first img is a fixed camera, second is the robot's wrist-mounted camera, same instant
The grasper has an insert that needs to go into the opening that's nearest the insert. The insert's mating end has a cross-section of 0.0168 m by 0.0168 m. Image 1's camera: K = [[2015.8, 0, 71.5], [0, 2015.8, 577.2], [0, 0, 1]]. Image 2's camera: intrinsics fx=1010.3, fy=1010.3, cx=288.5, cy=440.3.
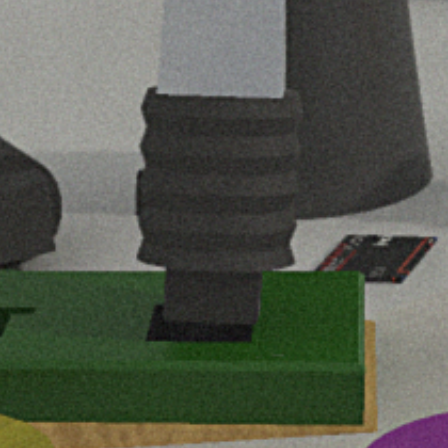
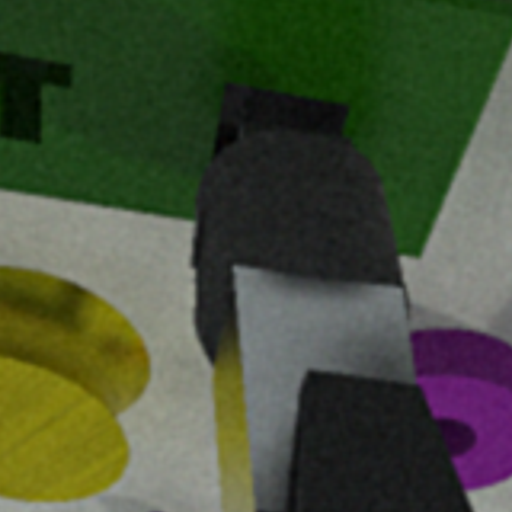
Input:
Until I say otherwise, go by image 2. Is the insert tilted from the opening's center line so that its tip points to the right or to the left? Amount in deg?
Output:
Left, 4 degrees
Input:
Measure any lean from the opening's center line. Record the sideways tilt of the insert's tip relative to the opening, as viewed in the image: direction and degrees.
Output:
Left, 4°
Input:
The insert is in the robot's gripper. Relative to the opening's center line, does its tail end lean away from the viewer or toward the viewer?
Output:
Toward
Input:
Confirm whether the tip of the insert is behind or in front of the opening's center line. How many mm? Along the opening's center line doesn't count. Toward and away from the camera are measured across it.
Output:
Behind, 3 mm
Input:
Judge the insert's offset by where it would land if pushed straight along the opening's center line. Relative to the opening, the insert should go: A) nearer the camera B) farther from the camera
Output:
A
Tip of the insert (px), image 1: (213, 314)
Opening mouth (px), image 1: (201, 322)
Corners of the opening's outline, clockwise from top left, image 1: (154, 304), (255, 304), (251, 342), (145, 341)
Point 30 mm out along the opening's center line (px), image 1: (199, 163)
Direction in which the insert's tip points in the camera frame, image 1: [-0.02, 0.94, 0.33]
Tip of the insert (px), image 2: (286, 174)
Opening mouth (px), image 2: (276, 145)
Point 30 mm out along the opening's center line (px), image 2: (271, 282)
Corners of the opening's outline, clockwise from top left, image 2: (225, 81), (350, 105), (322, 201), (207, 181)
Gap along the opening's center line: 3 mm
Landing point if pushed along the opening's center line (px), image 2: (287, 162)
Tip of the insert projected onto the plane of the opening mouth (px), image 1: (213, 328)
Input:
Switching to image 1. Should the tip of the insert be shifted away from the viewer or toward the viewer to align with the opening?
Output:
Away
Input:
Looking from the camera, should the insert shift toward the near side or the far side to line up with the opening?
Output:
Far side
